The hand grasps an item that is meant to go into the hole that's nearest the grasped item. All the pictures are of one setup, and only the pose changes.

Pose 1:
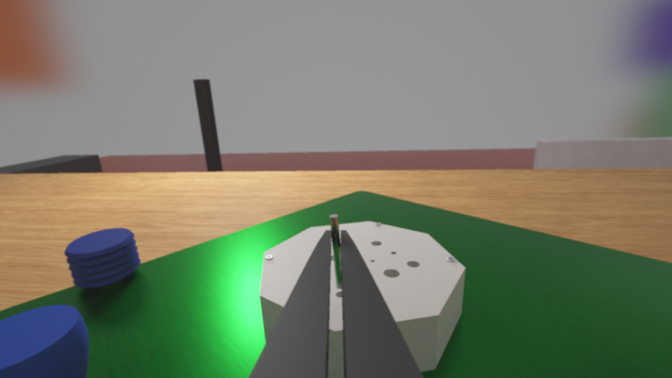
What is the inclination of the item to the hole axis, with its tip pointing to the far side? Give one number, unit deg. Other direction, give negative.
0

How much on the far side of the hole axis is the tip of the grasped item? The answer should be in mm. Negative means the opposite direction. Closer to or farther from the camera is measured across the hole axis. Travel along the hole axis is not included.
-9.0
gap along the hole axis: 11.2 mm

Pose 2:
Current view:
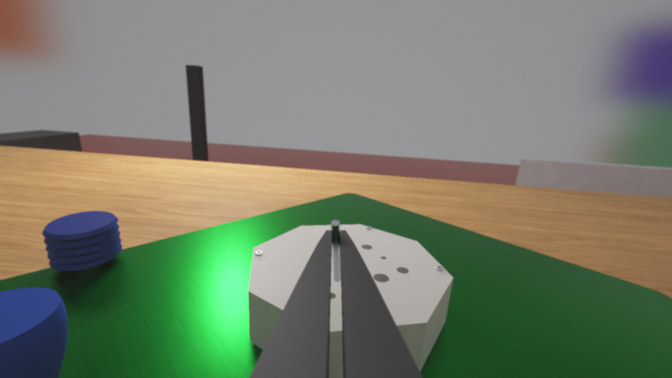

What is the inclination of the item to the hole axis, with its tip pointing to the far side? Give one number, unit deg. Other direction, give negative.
17

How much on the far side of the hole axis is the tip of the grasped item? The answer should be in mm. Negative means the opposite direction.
0.3
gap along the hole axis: 11.4 mm

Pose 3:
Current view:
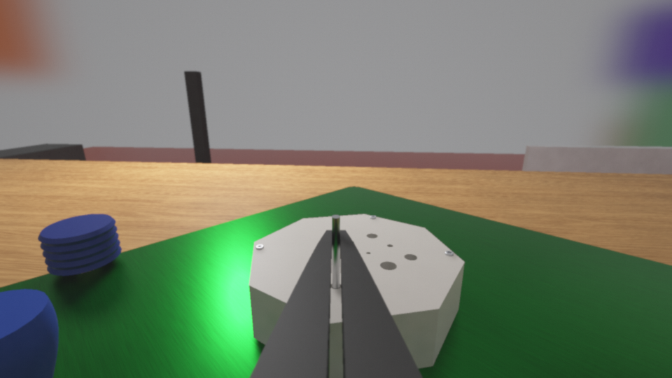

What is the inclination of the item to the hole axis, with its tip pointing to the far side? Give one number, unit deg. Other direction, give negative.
2

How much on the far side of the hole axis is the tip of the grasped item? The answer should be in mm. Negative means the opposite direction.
-0.5
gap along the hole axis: 0.2 mm

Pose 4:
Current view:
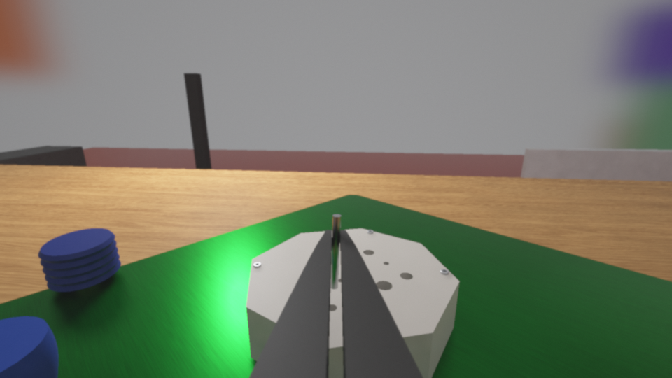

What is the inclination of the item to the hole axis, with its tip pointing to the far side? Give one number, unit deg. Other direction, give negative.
-1

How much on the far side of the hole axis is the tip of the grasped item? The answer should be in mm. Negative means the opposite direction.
-0.7
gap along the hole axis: 14.0 mm

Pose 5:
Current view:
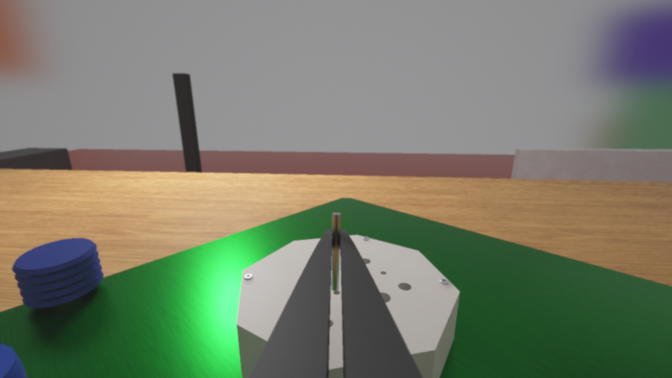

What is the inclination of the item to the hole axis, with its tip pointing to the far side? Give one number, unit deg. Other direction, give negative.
-7

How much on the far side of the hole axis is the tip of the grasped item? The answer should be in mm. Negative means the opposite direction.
7.1
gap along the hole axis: 16.6 mm

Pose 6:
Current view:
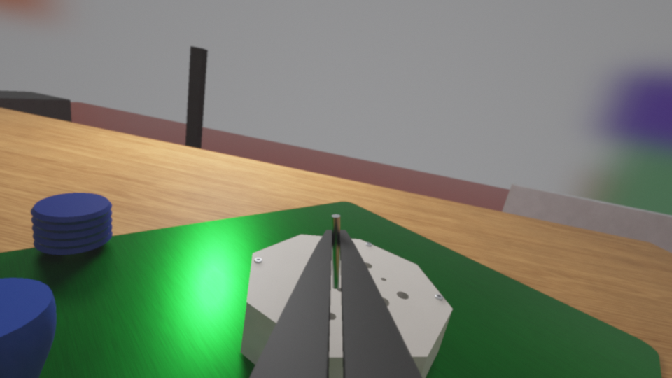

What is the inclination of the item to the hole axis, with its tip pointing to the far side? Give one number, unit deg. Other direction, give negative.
2

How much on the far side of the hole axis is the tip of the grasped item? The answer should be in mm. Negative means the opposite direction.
-1.2
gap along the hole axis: 20.4 mm
